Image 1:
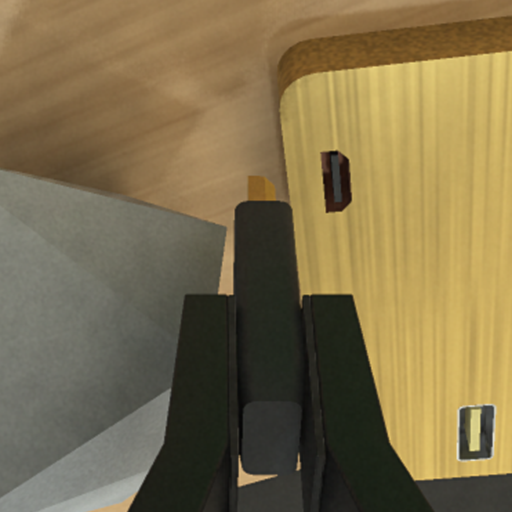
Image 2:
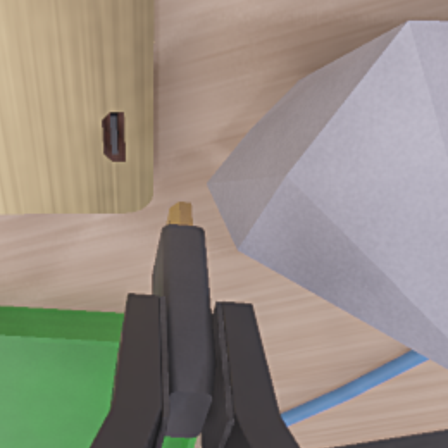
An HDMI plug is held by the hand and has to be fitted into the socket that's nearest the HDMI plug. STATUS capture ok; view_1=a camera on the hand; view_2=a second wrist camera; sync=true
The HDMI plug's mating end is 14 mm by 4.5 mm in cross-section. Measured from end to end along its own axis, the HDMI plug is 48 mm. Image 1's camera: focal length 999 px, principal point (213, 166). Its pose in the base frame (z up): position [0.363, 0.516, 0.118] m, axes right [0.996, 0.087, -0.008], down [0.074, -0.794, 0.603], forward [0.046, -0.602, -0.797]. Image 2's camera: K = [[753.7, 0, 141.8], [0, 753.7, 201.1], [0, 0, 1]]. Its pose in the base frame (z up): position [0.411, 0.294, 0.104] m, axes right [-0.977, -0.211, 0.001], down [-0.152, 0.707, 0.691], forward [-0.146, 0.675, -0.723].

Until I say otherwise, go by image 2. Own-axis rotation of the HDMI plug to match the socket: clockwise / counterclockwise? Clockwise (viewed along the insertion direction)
counterclockwise

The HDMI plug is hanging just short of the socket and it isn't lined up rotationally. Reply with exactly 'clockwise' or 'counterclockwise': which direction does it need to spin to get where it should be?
counterclockwise

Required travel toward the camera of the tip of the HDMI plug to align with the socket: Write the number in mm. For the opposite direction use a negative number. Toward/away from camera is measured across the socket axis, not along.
10.1

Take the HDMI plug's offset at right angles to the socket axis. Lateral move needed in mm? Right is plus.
-14.0 mm
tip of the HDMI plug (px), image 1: (260, 207)
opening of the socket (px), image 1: (336, 181)
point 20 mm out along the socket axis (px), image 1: (347, 253)
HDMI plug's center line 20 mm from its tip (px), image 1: (264, 291)
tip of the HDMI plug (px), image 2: (176, 223)
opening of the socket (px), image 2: (113, 137)
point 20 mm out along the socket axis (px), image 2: (111, 197)
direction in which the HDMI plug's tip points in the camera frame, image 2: [0.00, -0.69, 0.72]
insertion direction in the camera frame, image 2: [0.00, -0.69, 0.72]
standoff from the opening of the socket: 17.8 mm
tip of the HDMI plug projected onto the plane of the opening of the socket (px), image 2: (173, 170)
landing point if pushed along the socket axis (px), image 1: (257, 146)
